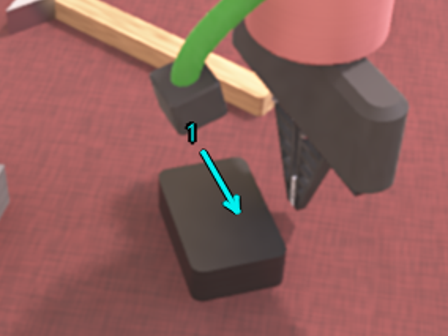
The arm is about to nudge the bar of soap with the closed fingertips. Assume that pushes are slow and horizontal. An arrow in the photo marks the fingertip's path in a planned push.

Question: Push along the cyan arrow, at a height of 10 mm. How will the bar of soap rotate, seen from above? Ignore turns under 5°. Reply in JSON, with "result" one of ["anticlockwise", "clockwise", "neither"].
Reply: {"result": "clockwise"}
